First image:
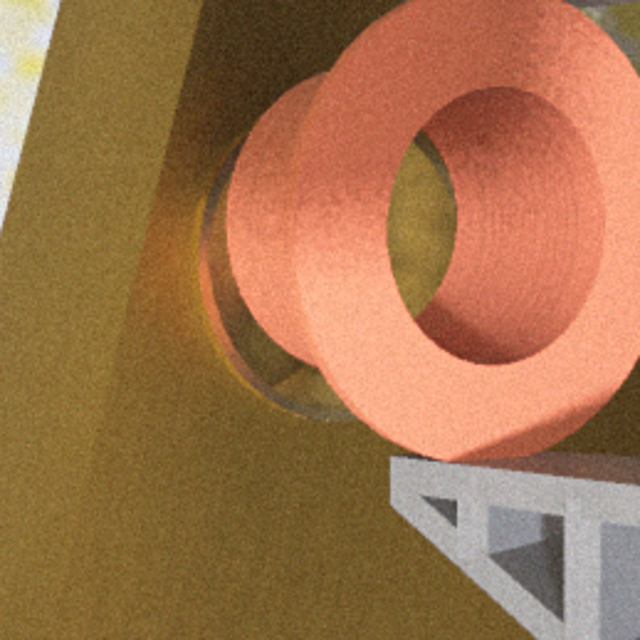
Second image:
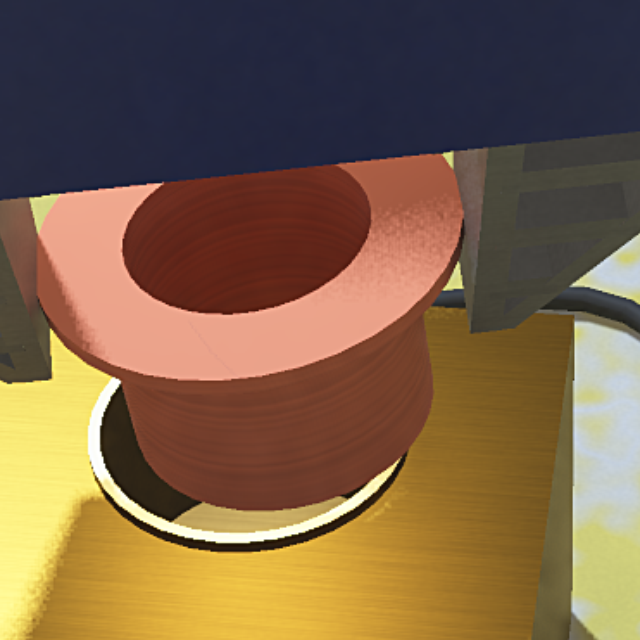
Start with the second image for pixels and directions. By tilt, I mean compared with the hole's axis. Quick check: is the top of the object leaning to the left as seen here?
Yes.
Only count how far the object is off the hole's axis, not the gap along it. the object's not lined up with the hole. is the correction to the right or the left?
to the left
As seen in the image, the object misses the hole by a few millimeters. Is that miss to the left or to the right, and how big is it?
To the right, 4 mm
